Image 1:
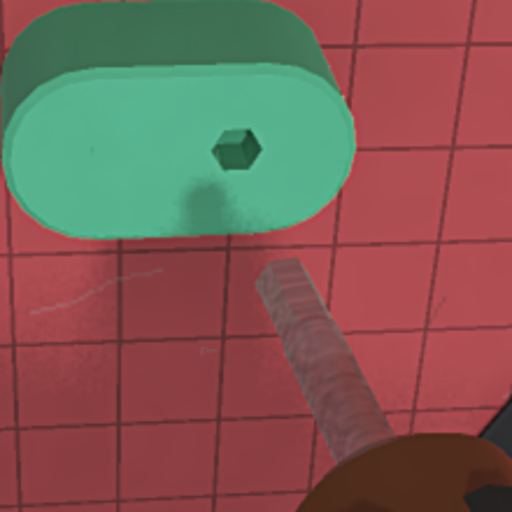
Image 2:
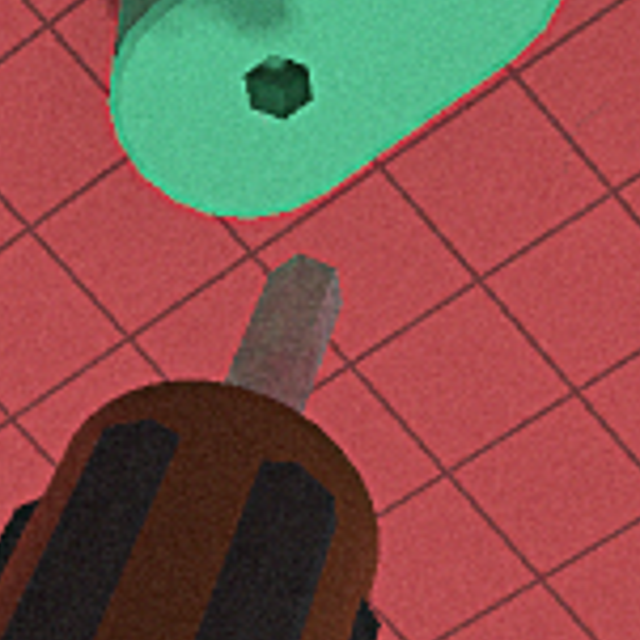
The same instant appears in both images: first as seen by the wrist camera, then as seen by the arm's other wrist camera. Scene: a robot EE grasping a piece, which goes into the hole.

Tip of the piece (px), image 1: (280, 276)
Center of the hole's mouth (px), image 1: (236, 150)
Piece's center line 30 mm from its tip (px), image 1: (385, 490)
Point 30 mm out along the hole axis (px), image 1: (276, 284)
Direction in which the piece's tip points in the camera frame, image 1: [-0.27, -0.63, 0.73]
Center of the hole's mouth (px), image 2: (278, 87)
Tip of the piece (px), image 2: (307, 285)
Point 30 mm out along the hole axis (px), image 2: (279, 242)
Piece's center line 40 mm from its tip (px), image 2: (193, 576)
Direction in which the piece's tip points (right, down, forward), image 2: [0.34, -0.38, 0.86]
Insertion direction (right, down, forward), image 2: [0.16, -0.39, 0.91]
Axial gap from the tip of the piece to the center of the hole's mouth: 33.1 mm
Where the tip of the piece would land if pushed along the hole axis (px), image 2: (302, 109)
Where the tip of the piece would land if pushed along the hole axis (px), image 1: (235, 128)
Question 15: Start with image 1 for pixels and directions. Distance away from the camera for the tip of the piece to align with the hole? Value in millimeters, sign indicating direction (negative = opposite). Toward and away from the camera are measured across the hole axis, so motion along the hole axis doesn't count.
2.8
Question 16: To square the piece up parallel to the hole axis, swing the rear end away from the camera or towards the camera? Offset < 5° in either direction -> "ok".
Towards
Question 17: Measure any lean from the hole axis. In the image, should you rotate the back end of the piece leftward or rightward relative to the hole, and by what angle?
Leftward, 6°
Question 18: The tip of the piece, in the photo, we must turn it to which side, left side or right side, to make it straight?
right
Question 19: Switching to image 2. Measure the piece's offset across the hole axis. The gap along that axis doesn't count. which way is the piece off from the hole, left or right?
right
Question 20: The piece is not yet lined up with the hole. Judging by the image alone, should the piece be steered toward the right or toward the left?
Toward the left
